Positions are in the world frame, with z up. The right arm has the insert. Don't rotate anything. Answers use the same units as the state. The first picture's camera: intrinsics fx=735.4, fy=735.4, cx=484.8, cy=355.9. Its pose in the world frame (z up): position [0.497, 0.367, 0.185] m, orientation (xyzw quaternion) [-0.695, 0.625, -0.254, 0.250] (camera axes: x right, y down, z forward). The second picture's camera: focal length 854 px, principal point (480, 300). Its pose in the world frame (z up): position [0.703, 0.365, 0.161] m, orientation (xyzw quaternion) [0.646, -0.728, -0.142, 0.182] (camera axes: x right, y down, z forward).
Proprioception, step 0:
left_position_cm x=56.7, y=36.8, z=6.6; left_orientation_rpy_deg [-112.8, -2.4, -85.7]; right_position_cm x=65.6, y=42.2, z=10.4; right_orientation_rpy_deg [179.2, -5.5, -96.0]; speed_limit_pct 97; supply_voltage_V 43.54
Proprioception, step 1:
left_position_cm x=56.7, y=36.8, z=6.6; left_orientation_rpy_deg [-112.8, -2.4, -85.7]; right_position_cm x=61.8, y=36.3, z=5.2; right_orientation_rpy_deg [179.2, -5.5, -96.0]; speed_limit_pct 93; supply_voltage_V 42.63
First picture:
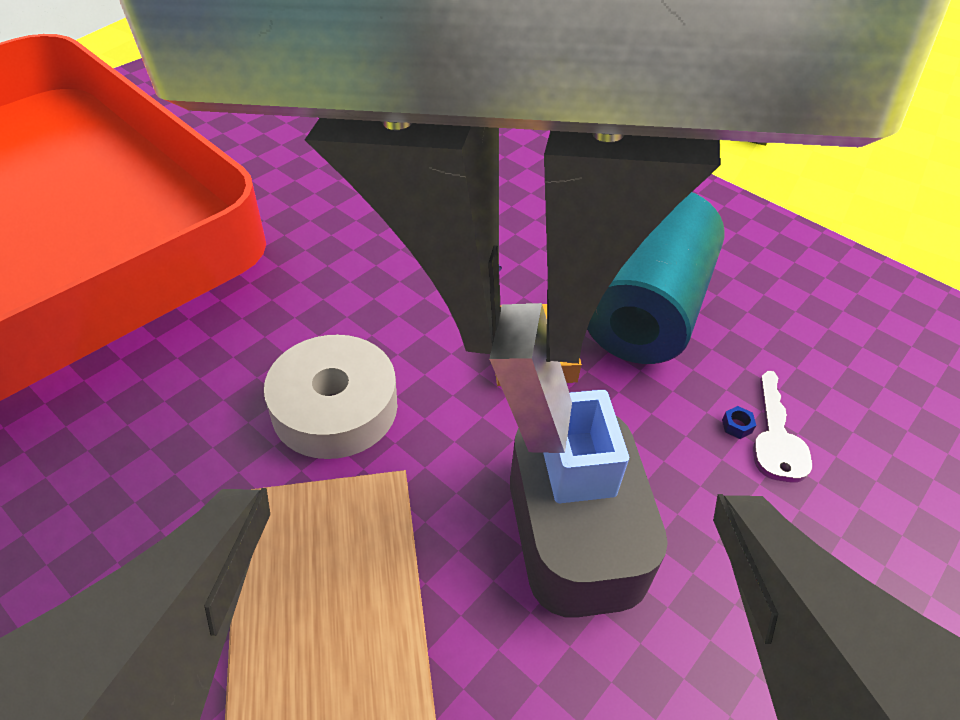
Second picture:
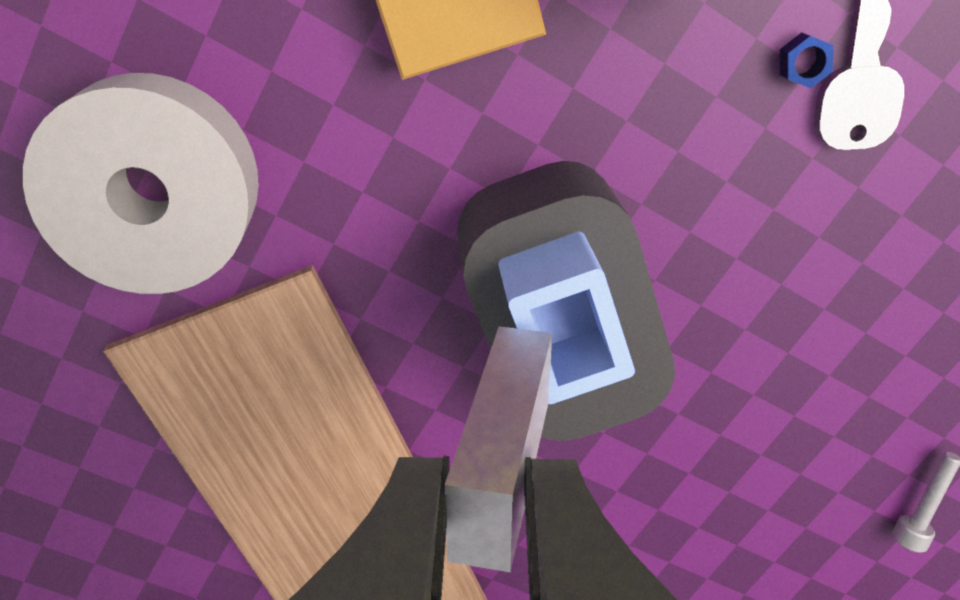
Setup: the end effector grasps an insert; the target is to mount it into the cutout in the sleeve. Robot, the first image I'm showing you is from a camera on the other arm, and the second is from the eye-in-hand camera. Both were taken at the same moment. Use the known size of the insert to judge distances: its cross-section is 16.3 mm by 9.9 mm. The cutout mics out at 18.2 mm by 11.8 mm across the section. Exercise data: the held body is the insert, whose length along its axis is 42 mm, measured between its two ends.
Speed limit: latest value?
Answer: 93%

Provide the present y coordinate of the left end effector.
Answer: 36.8

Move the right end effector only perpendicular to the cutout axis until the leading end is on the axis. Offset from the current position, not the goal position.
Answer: x=0.3, y=-1.0, z=0.0
